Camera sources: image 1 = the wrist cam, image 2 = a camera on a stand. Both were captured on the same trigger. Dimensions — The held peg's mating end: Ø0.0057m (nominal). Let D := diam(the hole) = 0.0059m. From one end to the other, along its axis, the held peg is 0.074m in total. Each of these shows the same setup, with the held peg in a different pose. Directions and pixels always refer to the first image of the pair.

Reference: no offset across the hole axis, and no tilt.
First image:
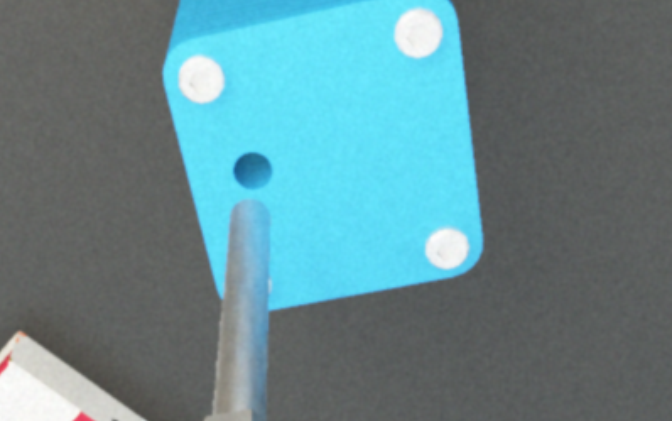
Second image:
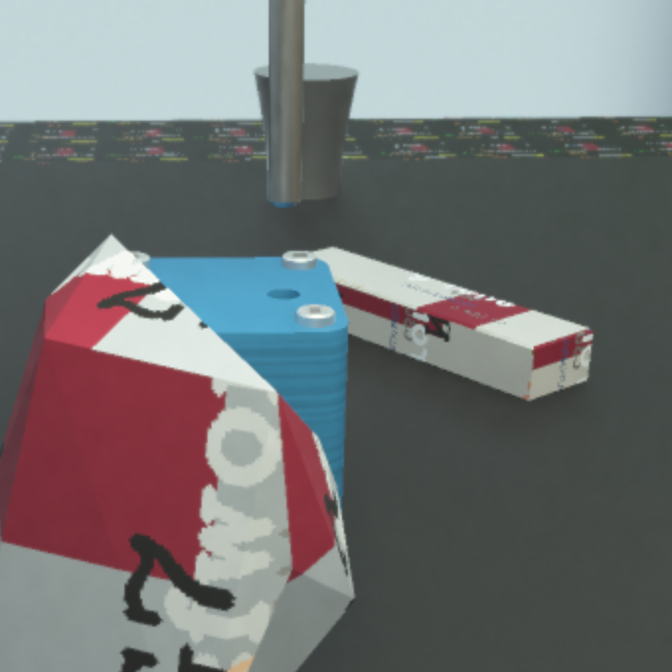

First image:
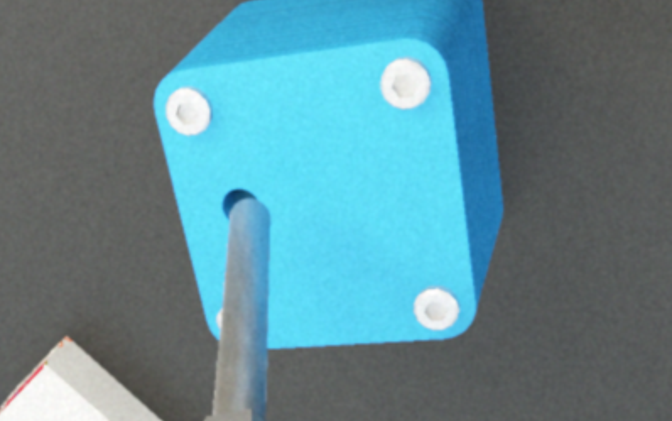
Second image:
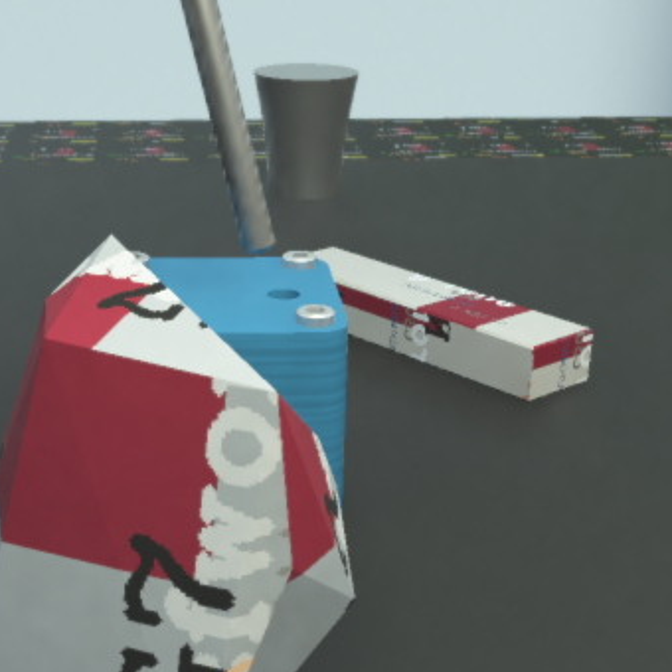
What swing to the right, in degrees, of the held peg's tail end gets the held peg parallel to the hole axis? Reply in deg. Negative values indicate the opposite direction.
-14
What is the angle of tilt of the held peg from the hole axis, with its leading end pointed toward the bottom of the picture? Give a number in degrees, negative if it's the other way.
0
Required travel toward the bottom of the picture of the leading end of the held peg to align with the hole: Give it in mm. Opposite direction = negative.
+3
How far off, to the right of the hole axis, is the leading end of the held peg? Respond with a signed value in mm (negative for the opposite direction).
+4
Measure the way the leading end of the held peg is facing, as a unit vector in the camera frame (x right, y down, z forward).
[0.03, -0.60, 0.80]

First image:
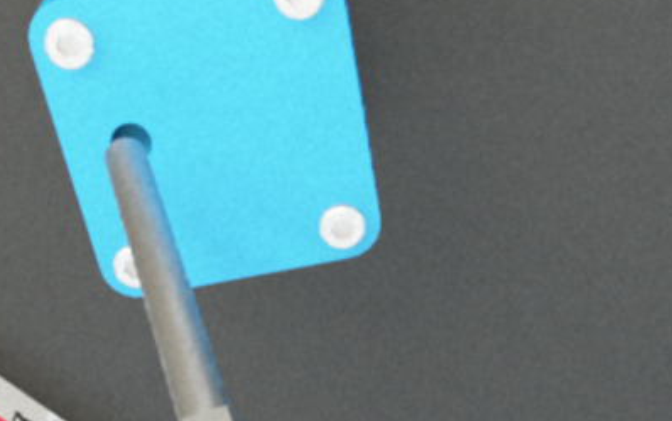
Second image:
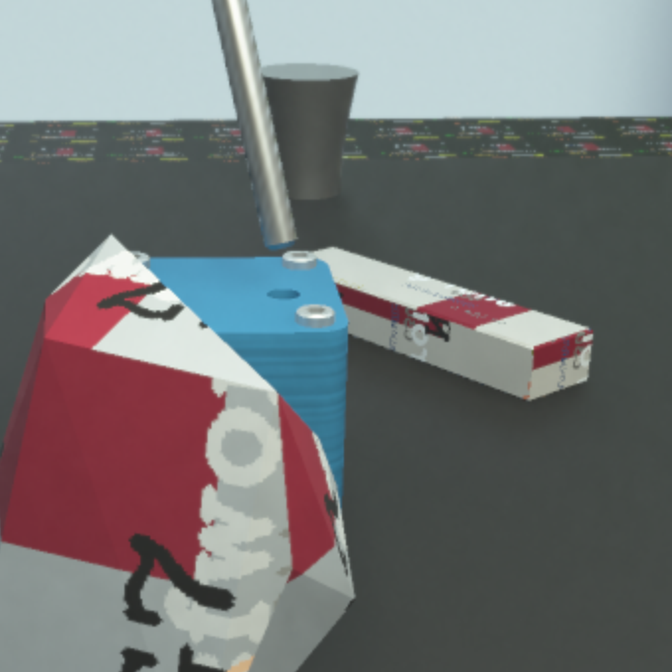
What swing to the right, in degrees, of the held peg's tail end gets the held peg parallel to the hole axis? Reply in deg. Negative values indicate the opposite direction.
-17
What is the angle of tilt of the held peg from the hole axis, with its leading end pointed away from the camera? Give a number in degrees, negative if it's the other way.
-5
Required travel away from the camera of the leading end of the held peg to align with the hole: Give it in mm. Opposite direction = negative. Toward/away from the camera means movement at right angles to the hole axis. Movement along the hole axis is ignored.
+2
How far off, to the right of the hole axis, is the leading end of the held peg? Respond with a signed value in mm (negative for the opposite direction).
-1
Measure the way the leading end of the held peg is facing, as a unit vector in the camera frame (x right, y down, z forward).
[-0.22, -0.71, 0.67]

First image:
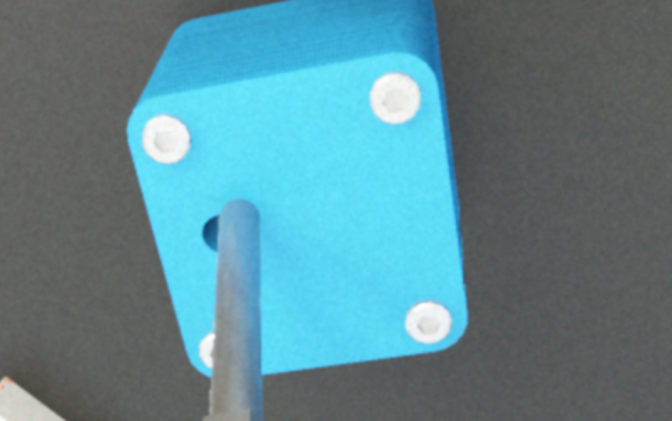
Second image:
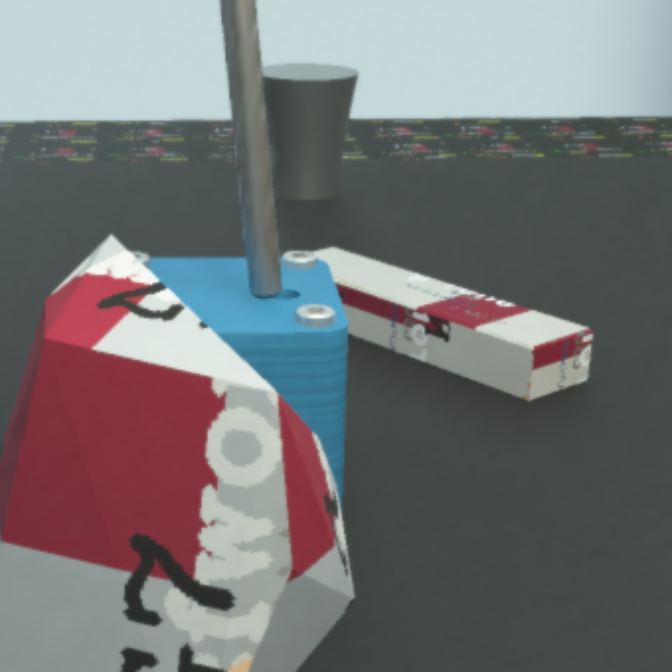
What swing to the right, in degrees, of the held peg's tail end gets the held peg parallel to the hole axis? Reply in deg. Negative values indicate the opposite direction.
-6
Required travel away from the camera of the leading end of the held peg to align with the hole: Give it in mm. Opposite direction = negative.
+4
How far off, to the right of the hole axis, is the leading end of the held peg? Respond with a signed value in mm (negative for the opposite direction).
+2
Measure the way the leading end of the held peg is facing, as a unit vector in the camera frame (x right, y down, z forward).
[0.00, -0.60, 0.80]

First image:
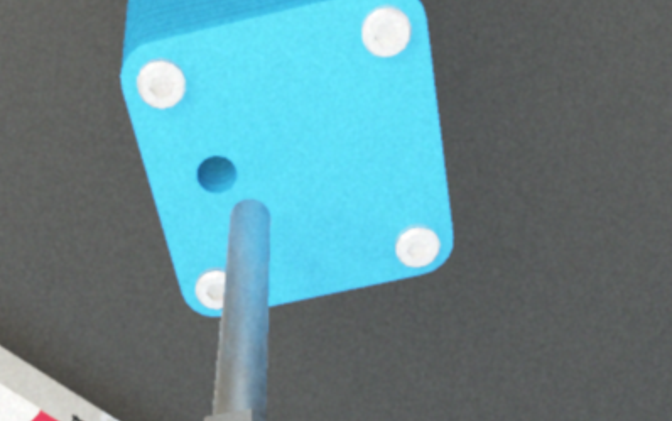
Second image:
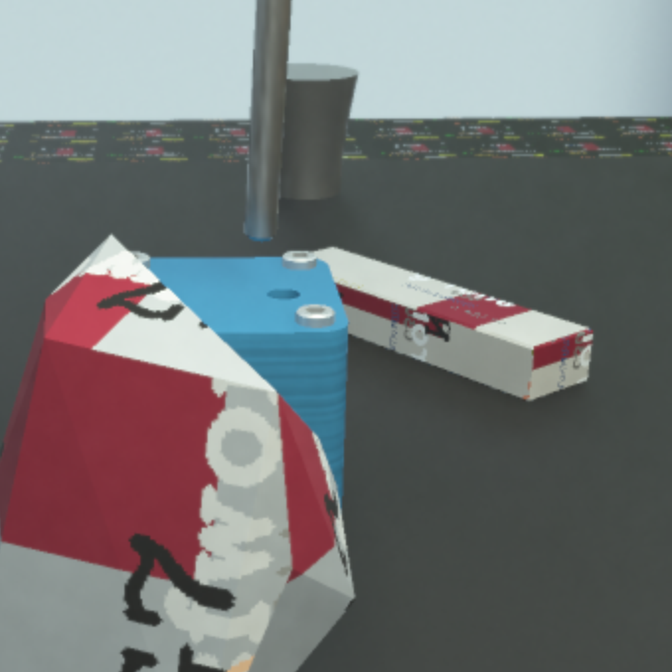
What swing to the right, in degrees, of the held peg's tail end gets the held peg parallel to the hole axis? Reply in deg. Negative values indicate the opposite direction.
+4
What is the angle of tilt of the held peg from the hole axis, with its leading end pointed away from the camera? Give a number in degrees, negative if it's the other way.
+4
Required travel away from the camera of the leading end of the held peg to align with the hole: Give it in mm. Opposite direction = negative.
-2
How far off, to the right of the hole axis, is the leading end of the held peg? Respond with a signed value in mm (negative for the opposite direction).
+4
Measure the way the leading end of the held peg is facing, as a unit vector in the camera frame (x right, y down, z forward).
[0.03, -0.60, 0.80]
